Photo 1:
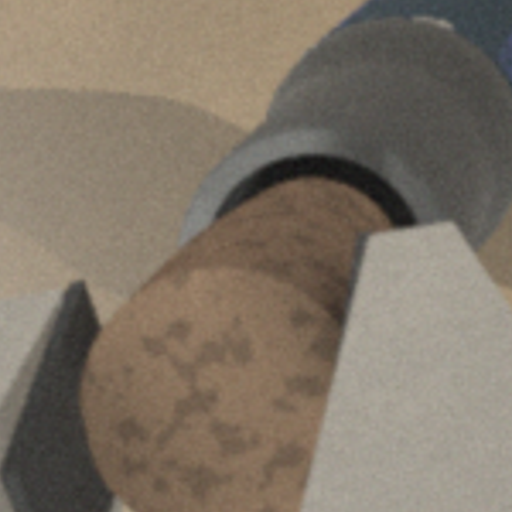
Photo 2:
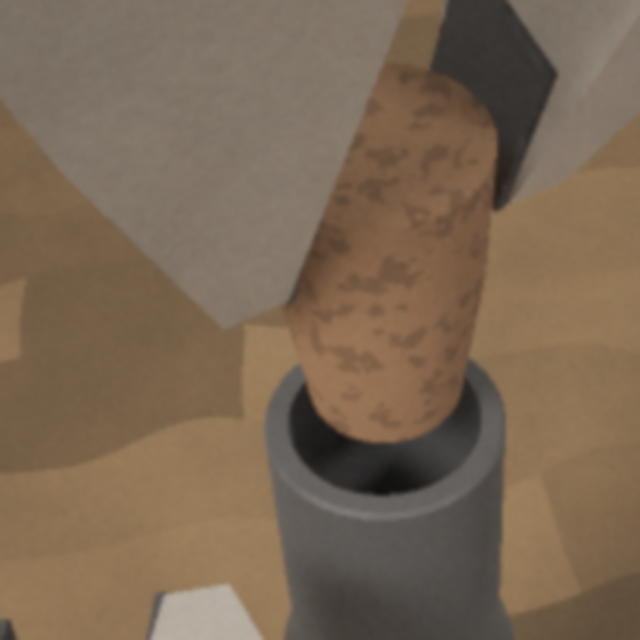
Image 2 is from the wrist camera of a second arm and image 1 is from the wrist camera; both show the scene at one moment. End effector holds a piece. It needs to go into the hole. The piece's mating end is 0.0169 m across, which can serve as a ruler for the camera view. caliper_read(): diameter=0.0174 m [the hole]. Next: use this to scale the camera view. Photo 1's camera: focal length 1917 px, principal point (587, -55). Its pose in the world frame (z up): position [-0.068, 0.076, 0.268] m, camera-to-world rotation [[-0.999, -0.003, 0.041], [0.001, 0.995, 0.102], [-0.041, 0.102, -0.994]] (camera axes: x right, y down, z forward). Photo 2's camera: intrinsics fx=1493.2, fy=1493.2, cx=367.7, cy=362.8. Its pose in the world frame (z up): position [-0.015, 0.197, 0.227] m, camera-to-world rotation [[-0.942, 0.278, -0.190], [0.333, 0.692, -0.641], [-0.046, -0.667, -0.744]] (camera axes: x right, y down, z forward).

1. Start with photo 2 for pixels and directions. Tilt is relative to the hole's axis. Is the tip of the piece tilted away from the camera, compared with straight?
Yes
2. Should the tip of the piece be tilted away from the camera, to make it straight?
No
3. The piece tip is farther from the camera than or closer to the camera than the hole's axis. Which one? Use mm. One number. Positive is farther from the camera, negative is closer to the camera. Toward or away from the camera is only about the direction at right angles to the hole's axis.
+1.1
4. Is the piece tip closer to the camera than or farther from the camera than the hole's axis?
Farther
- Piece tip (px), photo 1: (314, 265)
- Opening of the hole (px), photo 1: (315, 263)
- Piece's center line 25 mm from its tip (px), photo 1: (237, 391)
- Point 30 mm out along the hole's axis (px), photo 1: (227, 394)
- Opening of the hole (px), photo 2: (384, 418)
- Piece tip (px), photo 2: (385, 380)
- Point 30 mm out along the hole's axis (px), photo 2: (369, 159)
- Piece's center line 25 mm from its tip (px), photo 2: (375, 172)
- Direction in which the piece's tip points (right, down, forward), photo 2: [0.04, 0.63, 0.78]
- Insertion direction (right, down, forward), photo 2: [0.05, 0.67, 0.74]
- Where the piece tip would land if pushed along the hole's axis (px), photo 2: (387, 408)
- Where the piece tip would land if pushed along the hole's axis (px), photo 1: (323, 251)
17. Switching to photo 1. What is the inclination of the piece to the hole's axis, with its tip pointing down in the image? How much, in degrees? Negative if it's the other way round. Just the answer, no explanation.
-3
